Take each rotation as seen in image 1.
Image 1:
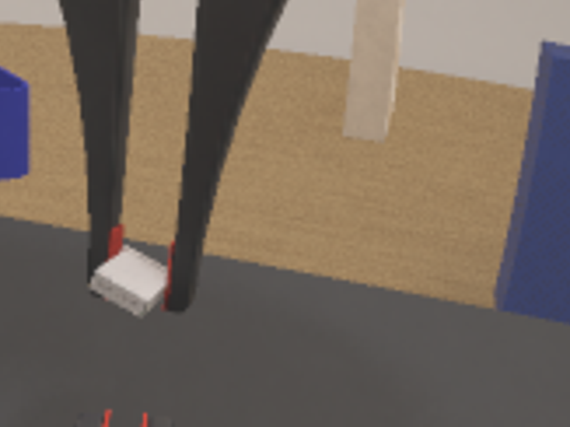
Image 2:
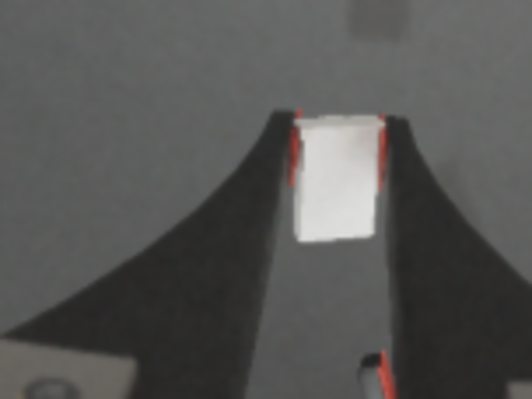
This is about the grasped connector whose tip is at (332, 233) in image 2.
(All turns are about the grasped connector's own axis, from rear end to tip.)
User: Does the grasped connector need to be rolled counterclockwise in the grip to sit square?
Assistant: Yes
